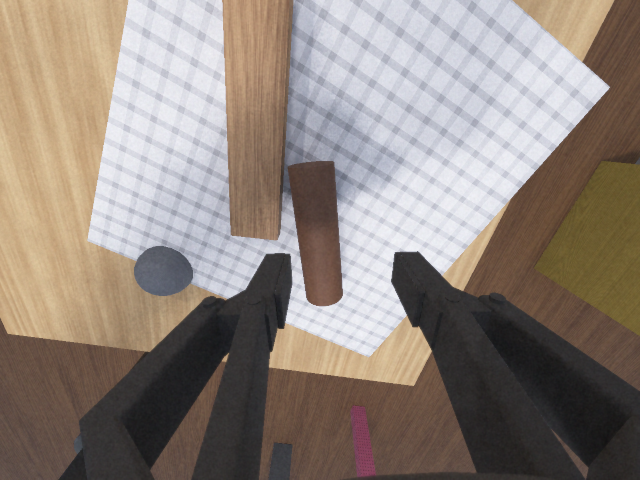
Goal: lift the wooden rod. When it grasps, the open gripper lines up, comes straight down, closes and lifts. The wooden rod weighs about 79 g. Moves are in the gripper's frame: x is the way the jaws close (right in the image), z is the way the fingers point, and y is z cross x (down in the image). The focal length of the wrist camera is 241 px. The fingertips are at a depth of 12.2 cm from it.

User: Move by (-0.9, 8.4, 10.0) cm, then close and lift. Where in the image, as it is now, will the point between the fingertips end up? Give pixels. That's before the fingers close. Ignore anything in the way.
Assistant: (323, 288)

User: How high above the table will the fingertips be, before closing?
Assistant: 0.8 cm

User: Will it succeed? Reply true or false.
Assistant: true

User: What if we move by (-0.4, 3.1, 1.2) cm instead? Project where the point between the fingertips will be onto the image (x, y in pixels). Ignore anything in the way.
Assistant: (333, 300)
